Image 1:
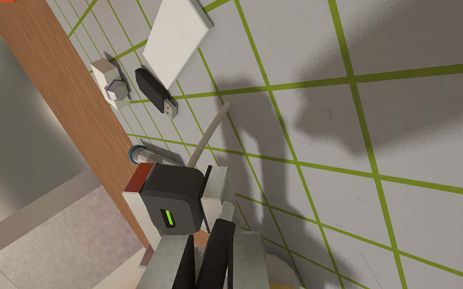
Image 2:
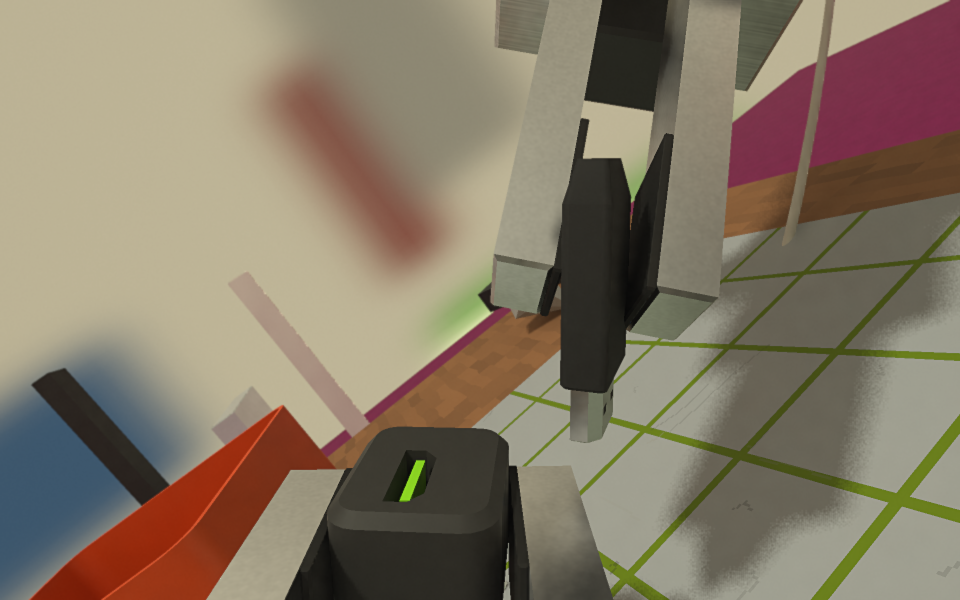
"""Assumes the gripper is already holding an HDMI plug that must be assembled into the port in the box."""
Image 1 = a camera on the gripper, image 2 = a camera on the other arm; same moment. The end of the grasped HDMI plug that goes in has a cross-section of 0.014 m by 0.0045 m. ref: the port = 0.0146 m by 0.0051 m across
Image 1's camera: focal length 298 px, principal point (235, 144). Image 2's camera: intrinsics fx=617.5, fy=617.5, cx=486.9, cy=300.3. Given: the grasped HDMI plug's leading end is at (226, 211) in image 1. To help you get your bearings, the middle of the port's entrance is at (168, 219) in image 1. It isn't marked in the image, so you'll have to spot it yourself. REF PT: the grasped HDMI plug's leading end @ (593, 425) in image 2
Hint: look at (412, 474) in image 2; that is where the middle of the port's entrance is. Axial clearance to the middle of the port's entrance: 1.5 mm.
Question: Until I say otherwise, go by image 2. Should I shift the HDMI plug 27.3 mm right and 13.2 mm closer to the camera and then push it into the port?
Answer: Not yet. That move goes the wrong way. Turn the HDMI plug 16° counterclockwise, as seen from its rear end. Move the HDMI plug 27.3 mm left and 13.2 mm closer to the camera. Then push it straight in.
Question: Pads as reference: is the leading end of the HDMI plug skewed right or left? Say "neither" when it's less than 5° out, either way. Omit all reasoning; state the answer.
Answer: Right
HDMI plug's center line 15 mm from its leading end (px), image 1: (217, 247)
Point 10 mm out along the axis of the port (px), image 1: (160, 240)
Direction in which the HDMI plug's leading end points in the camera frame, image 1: [0.18, -0.68, 0.71]
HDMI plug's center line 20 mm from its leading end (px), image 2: (596, 304)
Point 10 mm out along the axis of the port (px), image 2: (409, 408)
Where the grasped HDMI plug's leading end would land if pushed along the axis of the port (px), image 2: (593, 433)
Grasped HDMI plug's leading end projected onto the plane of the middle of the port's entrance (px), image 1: (226, 208)
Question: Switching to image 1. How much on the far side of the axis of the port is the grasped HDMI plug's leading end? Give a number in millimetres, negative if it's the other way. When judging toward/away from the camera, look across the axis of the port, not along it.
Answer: -21.6
